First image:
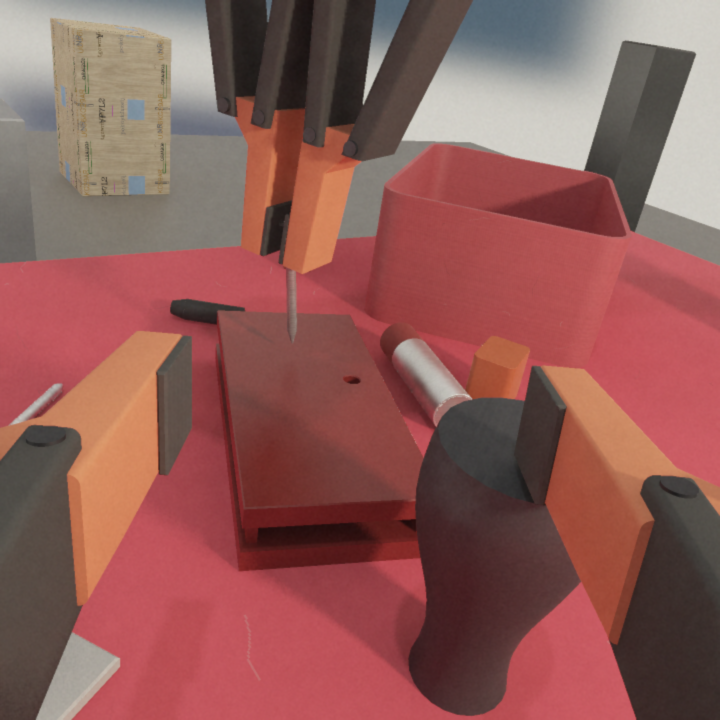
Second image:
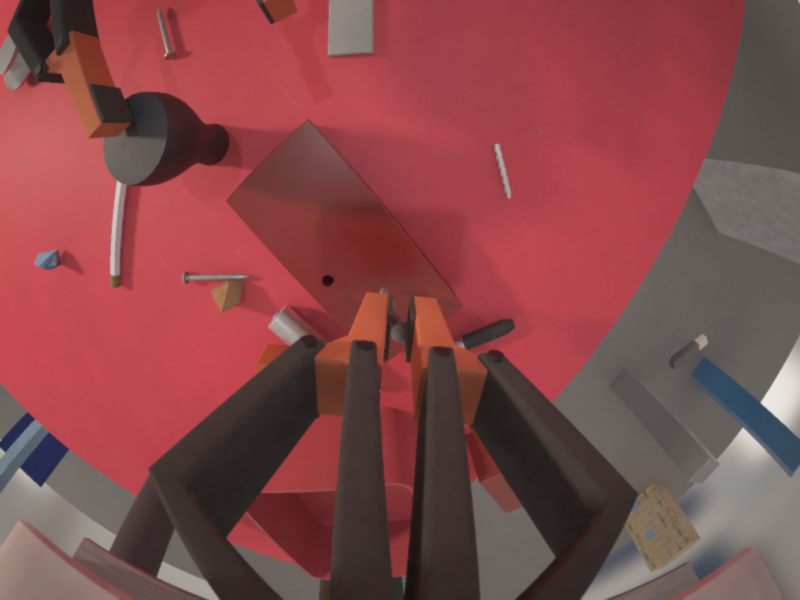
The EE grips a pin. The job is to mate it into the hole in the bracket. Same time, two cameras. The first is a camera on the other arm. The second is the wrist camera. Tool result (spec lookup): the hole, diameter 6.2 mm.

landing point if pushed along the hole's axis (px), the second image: [381, 284]
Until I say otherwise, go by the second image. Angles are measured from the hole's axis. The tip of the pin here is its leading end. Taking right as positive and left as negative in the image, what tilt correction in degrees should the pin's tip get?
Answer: 8°
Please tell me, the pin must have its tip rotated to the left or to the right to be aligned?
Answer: To the right.
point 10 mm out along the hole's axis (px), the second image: [325, 287]
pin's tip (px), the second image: [381, 287]
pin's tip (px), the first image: [292, 343]
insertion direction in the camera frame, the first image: [-0.14, 0.87, 0.46]
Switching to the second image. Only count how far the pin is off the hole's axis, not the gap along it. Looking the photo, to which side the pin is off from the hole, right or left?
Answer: Right
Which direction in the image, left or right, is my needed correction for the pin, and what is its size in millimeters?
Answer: Left, 27.8 mm
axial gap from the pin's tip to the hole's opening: 4.6 mm
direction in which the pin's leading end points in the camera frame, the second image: [-0.20, -0.38, 0.90]
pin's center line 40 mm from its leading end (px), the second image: [397, 323]
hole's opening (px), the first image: [352, 379]
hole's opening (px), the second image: [327, 281]
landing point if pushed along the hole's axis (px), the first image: [291, 353]
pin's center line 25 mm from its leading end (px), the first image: [291, 281]
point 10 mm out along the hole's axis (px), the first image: [355, 356]
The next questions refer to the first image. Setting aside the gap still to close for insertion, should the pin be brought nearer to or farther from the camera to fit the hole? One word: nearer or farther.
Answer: nearer
